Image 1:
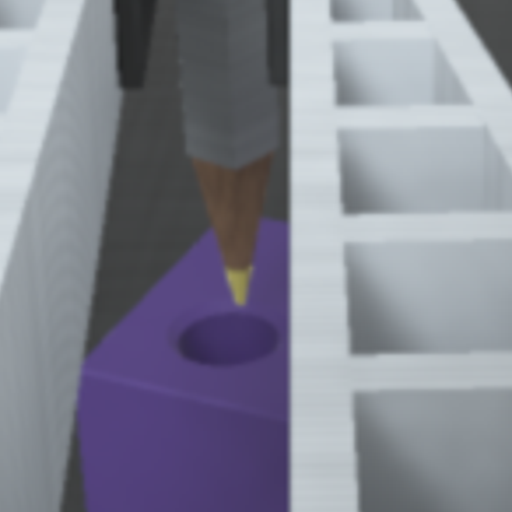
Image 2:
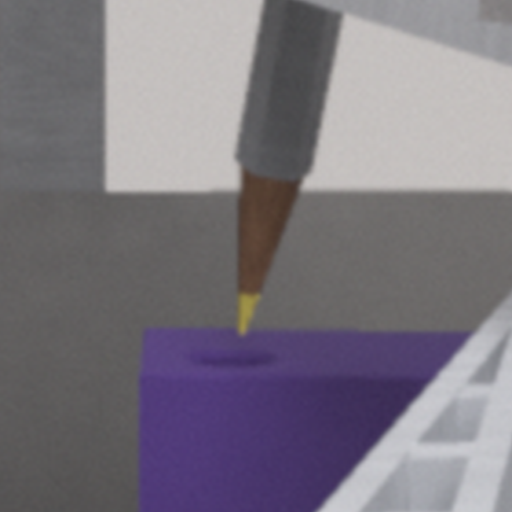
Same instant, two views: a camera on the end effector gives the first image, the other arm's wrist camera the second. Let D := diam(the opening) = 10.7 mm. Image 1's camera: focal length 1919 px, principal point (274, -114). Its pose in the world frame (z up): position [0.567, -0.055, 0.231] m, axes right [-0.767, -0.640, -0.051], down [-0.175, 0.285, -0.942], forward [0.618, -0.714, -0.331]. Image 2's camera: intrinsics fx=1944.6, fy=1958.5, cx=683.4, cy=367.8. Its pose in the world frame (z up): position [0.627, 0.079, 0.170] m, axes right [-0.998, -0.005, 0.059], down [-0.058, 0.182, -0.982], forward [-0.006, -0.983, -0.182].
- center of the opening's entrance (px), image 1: (227, 331)
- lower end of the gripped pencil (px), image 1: (240, 301)
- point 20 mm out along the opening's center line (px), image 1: (216, 161)
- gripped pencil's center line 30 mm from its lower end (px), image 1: (228, 89)
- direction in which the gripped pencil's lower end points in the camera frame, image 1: [0.03, 0.80, 0.60]
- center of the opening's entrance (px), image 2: (231, 357)
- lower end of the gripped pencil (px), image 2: (241, 331)
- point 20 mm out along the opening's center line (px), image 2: (233, 211)
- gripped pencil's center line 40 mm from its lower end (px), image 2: (294, 53)
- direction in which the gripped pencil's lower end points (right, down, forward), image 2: [-0.26, 0.89, 0.38]
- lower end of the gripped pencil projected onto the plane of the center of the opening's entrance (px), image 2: (240, 356)
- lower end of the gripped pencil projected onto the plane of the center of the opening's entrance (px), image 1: (242, 329)

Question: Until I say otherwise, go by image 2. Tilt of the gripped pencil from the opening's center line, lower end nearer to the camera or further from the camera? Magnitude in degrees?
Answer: further, 15°

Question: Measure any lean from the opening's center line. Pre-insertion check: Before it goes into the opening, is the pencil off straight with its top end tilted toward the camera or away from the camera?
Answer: Its top end is tilted 15° toward the camera.

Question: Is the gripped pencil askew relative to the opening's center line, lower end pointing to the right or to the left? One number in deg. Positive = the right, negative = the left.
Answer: -9

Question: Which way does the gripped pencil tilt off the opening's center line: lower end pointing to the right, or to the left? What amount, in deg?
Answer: left, 9°

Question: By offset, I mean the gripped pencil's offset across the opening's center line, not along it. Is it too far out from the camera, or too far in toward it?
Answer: Too far out from the camera, 0.9 mm.

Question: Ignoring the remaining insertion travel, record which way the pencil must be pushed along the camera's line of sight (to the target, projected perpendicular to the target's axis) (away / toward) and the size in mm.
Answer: Toward, 0.9 mm

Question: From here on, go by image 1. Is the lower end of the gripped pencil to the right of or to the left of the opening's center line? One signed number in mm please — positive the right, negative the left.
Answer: +1.5

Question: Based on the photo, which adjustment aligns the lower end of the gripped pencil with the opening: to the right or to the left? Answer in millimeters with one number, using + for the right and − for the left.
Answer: -1.5
